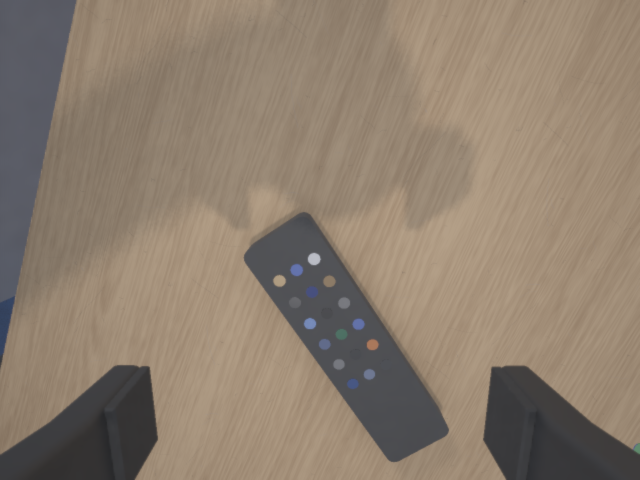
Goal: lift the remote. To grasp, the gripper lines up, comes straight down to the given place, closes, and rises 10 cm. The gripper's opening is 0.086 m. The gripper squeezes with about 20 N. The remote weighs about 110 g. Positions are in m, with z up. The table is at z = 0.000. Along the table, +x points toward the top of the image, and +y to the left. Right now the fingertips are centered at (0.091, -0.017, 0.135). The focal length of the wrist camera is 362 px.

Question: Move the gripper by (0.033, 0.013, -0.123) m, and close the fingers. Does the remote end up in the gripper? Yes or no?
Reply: No

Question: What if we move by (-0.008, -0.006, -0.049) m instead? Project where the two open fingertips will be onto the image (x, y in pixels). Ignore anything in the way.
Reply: (227, 340) and (444, 340)

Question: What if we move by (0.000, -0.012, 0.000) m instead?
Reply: (202, 403) and (533, 403)

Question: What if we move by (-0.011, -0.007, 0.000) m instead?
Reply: (184, 440) and (507, 441)

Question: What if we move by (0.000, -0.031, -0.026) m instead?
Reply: (282, 351) and (544, 351)
